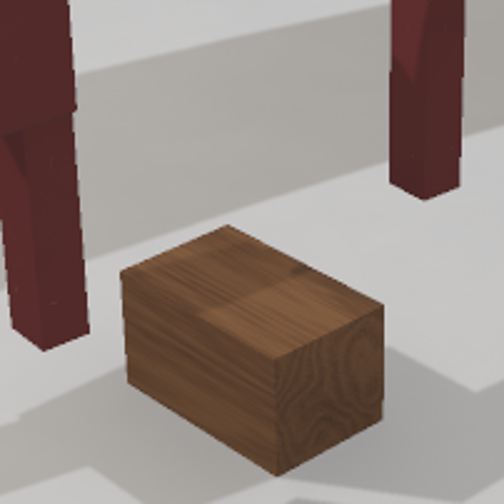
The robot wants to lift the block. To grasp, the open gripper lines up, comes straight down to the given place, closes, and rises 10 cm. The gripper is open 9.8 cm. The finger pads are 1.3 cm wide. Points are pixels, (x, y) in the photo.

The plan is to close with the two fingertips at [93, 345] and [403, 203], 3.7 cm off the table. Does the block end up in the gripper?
No.
